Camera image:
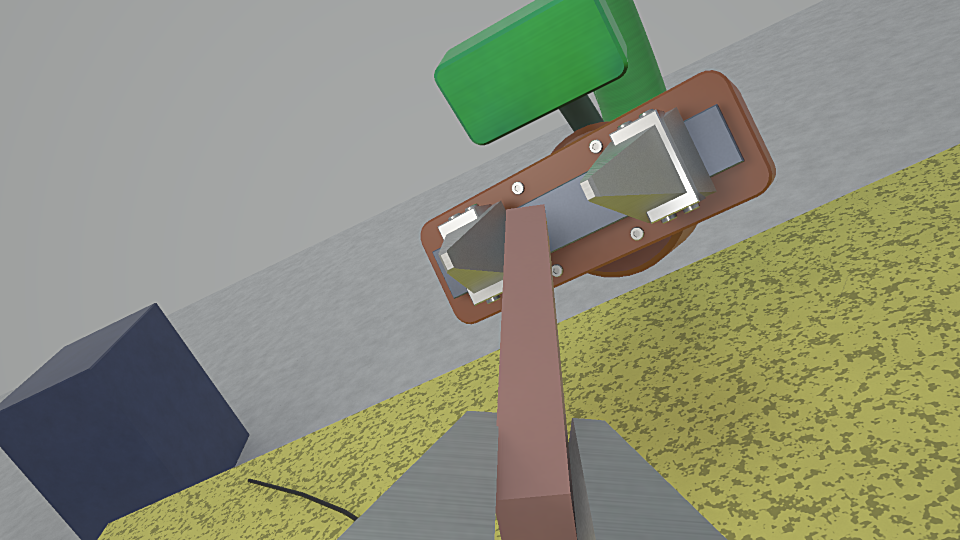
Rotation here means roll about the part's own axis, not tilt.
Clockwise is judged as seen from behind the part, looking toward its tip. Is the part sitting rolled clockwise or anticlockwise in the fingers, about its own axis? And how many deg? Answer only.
Anticlockwise, 12°
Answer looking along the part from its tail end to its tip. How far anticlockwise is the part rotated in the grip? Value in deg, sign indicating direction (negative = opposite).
12
